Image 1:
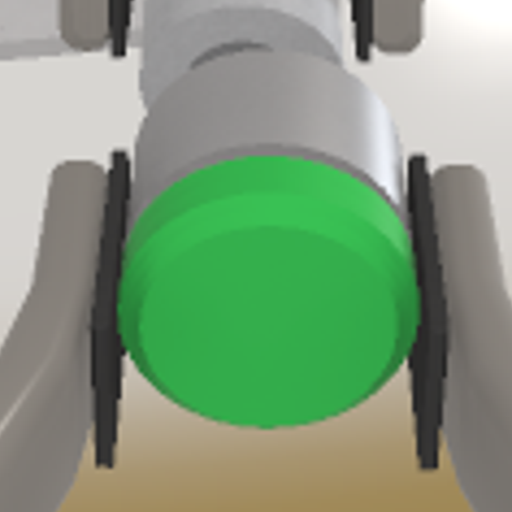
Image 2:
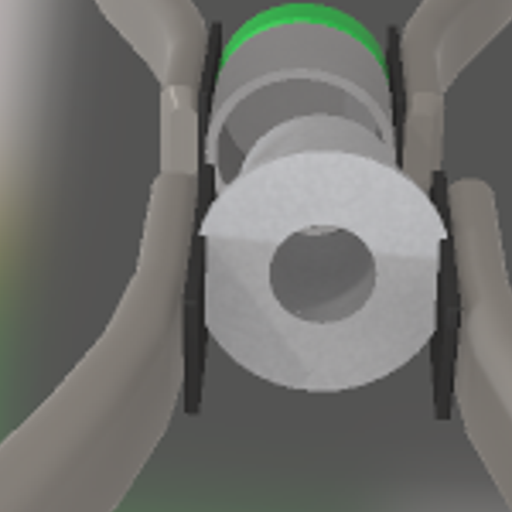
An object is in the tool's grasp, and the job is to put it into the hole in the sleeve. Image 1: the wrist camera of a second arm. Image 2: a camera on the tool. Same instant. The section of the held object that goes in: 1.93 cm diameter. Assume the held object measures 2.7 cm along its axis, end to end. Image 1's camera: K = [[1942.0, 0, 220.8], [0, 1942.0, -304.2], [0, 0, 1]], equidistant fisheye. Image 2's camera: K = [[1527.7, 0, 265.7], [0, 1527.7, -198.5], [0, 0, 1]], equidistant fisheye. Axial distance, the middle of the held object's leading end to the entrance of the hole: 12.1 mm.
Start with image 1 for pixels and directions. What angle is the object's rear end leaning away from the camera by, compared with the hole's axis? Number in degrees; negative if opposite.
-11

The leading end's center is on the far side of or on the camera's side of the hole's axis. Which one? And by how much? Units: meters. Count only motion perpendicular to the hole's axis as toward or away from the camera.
Camera's side, 0.001 m

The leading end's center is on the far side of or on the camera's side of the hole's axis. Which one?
Camera's side

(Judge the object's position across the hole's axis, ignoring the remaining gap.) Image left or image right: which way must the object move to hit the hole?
Image right

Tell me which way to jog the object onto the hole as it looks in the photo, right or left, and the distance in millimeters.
Right, 2 millimeters
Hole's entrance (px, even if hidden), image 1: (267, 164)
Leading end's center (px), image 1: (242, 85)
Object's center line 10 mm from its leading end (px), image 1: (242, 17)
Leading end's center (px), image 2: (319, 193)
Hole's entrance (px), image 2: (300, 155)
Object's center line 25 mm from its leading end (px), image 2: (322, 266)
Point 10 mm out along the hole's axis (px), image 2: (299, 192)
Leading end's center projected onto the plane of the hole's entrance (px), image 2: (319, 147)
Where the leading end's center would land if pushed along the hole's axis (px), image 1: (241, 154)

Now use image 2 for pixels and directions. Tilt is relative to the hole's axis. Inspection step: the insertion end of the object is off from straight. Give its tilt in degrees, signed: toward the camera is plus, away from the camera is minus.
-11°

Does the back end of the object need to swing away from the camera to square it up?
Yes

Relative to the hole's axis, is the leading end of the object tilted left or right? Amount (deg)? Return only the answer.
Left, 1°
